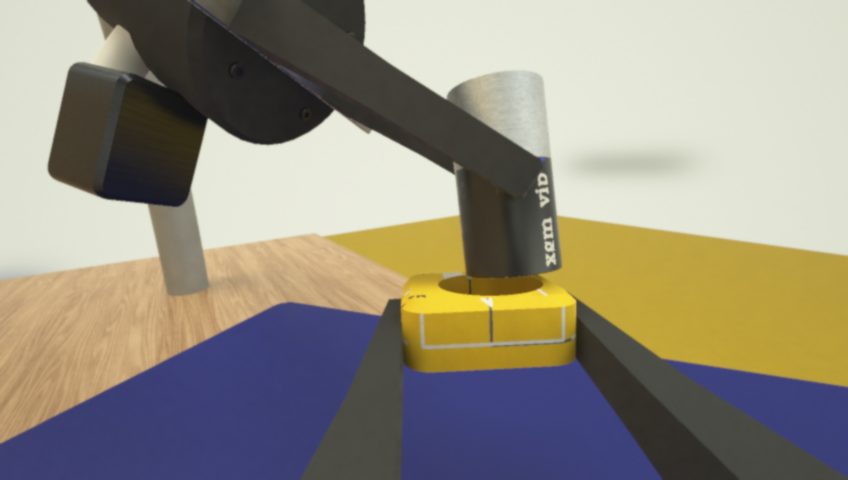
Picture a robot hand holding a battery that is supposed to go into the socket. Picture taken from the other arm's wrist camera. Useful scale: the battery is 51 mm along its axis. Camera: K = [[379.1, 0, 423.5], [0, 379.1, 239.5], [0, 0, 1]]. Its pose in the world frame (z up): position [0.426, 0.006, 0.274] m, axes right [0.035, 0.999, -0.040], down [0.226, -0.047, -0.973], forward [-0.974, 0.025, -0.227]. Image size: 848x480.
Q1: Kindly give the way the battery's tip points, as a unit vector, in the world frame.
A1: [0.20, 0.07, -0.98]

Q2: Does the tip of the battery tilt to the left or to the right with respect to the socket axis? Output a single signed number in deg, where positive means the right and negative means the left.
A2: 5

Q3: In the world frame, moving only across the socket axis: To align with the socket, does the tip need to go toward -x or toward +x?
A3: +x

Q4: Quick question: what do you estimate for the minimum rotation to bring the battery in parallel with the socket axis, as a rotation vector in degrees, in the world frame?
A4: [-4, 4, -1]

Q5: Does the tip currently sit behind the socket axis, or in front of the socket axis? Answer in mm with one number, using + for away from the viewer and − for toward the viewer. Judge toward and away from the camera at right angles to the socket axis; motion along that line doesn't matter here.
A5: 4.3

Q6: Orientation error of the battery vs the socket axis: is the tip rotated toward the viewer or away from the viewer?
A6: toward

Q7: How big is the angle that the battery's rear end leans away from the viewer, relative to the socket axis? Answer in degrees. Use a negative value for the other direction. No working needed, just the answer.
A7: 3

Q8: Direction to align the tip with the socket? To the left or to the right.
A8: left

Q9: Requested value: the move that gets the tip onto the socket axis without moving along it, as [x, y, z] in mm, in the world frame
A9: [2.7, -7.2, 0.4]

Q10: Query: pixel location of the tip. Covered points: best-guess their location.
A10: (512, 270)

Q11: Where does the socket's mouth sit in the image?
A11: (489, 283)

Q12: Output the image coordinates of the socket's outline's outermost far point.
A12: (490, 273)

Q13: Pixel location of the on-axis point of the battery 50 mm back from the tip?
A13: (493, 89)

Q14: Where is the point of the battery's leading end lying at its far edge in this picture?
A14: (511, 265)

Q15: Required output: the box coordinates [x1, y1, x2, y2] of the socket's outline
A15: [438, 273, 543, 295]

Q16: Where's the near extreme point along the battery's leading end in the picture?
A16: (514, 278)

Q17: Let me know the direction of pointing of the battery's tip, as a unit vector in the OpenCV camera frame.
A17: [0.11, 0.99, 0.03]

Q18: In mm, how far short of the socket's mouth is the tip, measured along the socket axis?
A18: 2.5 mm

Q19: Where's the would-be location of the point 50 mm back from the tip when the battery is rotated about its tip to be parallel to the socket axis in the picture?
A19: (509, 84)

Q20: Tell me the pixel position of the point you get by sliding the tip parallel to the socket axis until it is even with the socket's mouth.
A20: (513, 279)

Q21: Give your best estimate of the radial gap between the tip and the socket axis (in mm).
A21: 7.7 mm
